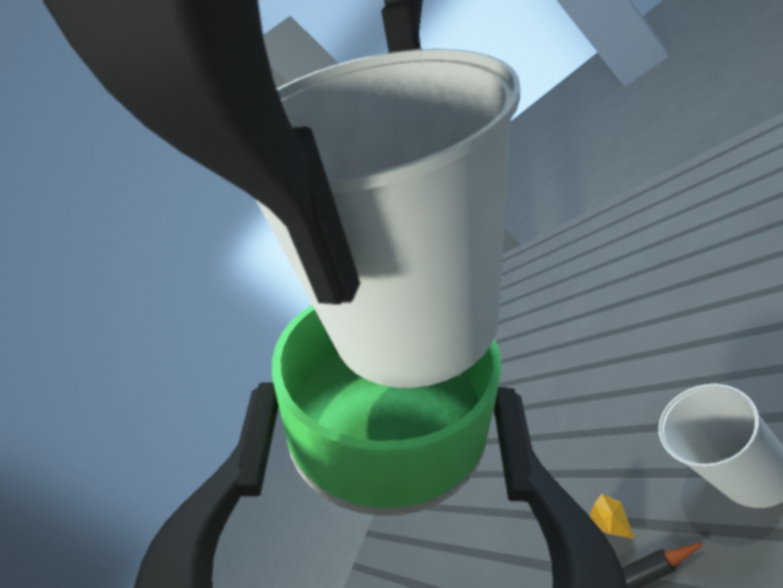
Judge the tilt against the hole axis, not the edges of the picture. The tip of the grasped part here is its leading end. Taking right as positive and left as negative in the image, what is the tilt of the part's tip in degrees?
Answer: 11°
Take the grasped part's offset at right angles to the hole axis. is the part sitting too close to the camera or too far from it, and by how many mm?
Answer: too far from the camera, 7 mm
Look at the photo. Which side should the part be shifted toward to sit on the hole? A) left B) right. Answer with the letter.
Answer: A
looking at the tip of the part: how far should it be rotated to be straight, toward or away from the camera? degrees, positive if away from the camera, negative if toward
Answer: -7°
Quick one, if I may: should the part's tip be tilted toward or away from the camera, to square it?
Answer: Toward
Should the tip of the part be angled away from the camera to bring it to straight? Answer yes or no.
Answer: no
